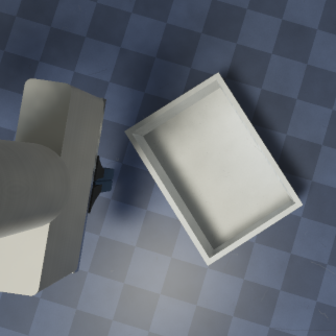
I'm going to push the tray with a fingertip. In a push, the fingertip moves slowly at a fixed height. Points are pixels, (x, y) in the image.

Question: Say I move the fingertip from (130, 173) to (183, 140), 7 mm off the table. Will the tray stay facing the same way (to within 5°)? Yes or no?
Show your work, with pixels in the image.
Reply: In the image, it goes mostly right.
The center of mass is at (216, 167).
The push's line passes above the center of mass.
Pushing right, above the center of mass, turns it clockwise.
Answer: No
